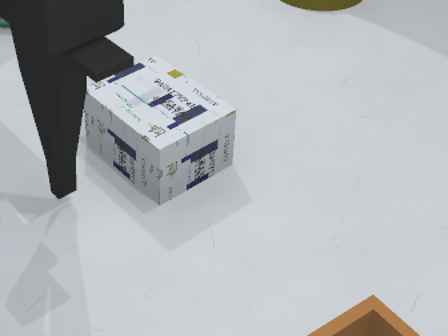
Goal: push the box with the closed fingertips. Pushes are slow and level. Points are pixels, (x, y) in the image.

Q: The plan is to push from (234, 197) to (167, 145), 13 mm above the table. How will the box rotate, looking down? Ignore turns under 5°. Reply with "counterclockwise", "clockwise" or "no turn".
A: no turn
